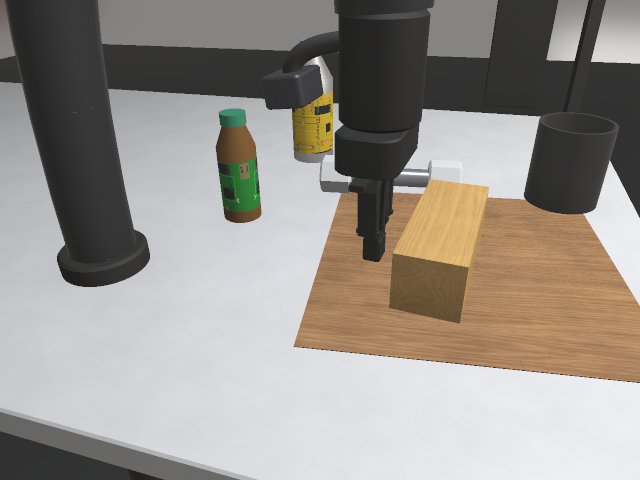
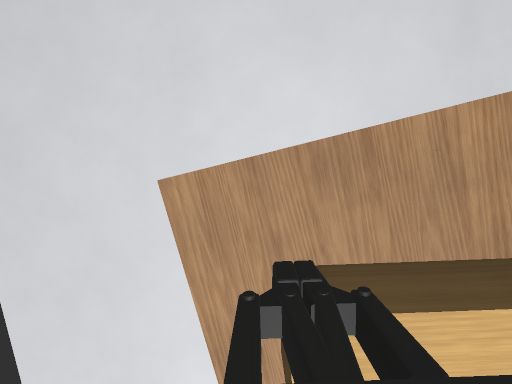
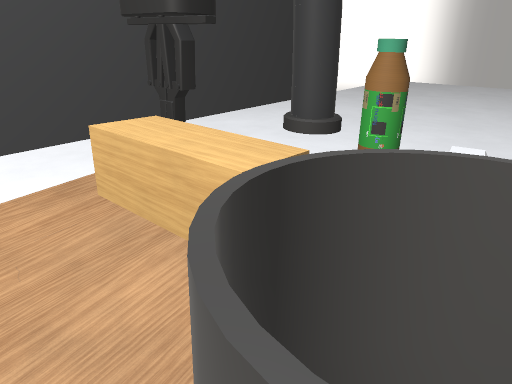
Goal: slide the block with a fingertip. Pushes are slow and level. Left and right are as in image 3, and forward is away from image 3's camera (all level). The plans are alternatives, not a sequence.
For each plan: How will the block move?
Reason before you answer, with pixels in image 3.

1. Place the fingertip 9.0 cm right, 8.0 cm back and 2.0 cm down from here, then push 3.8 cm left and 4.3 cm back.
Center of mass: (189, 175)
Path: (270, 169) to (216, 187)
Looking along the push, its line passes 3.9 cm left of the center of mass.
Pushing on the left turns it clockwise.
Answer: It slides, and turns clockwise by about 25° (seen from above).

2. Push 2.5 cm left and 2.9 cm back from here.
Center of mass: (189, 175)
Path: (173, 121) to (138, 127)
Looking along the push, its line passes 8.2 cm right of the center of mass.
Pushing on the right turns it counterclockwise.
Answer: It slides, and turns counterclockwise by about 15° (seen from above).

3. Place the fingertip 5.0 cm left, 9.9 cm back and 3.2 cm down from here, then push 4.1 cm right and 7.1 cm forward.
Center of mass: (189, 175)
Path: (82, 189) to (159, 162)
Looking along the push, its line passes 6.5 cm left of the center of mass.
Pushing on the left turns it clockwise.
Answer: It slides, and turns clockwise by about 35° (seen from above).

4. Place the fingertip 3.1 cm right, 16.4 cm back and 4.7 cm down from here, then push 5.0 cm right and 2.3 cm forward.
Center of mass: (189, 175)
Path: (175, 253) to (257, 236)
Looking along the push, its line passes 6.7 cm right of the center of mass.
Pushing on the right turns it counterclockwise.
Answer: It slides, and turns counterclockwise by about 25° (seen from above).

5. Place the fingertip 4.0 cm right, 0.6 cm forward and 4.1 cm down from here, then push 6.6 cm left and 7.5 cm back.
Center of mass: (189, 175)
Path: (217, 162) to (128, 186)
Looking along the push, its line passes 5.6 cm right of the center of mass.
Pushing on the right turns it counterclockwise.
Answer: It slides, and turns counterclockwise by about 35° (seen from above).

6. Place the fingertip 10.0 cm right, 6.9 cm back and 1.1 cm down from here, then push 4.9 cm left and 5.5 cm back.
Center of mass: (189, 175)
Path: (282, 154) to (214, 175)
Looking along the push, its line passes 3.8 cm left of the center of mass.
Pushing on the left turns it clockwise.
Answer: It slides, and turns clockwise by about 25° (seen from above).
